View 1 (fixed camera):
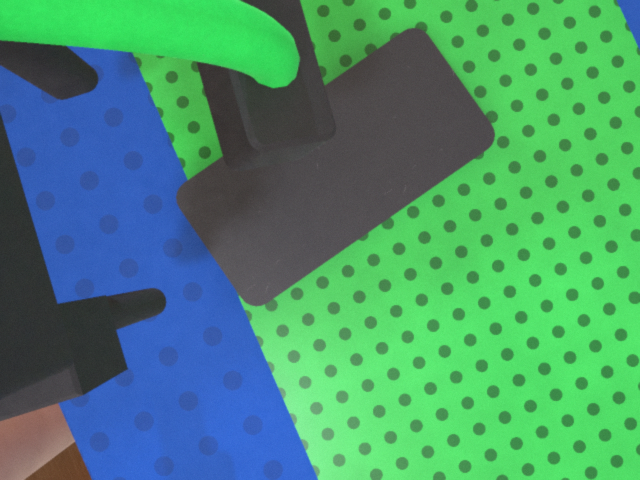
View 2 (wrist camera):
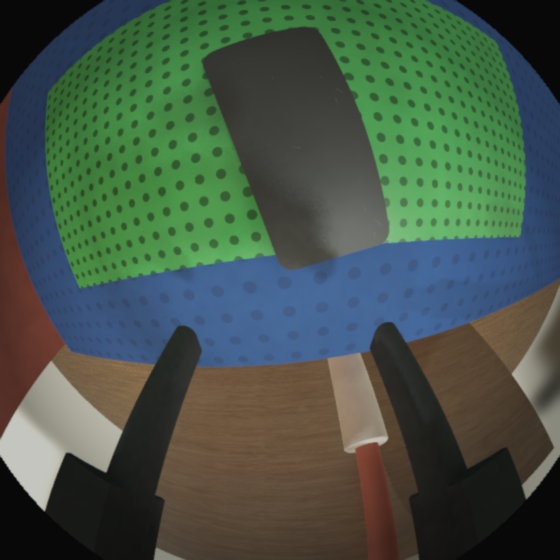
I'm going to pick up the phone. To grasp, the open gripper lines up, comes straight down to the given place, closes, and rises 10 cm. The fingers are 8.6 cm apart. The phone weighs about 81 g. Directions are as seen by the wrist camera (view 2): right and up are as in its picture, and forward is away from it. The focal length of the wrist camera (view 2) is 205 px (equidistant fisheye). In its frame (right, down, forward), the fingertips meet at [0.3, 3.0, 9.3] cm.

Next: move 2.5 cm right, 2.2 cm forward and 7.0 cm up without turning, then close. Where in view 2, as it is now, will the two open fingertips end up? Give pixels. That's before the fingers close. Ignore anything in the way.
[254, 214] and [390, 217]

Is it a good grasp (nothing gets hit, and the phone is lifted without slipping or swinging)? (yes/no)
yes
